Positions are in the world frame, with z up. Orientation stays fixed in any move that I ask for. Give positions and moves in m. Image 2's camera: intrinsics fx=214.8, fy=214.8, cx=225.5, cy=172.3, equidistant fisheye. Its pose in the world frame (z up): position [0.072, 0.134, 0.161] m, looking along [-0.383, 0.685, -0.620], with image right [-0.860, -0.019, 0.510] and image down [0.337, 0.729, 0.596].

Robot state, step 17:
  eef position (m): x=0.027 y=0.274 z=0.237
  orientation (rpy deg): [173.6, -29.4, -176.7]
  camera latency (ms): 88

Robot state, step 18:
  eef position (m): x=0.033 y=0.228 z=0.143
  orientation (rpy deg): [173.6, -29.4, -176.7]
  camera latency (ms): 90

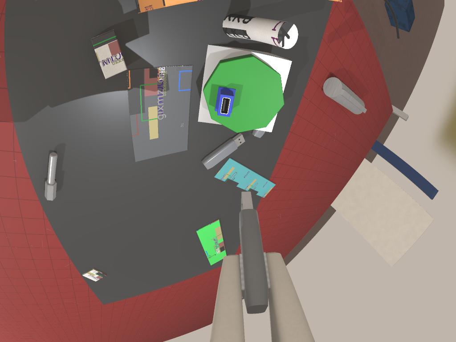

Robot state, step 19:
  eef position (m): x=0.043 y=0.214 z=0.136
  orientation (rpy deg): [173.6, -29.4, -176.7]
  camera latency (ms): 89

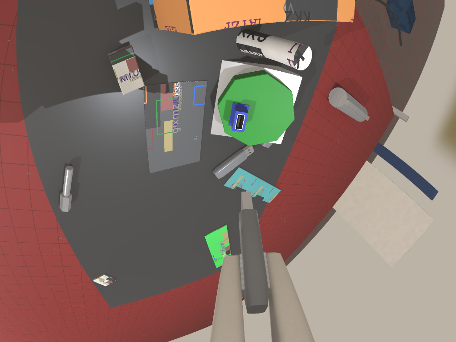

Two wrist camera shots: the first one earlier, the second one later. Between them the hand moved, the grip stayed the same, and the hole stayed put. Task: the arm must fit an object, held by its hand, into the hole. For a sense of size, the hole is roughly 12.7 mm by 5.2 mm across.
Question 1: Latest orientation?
[173.6, -29.4, -176.7]
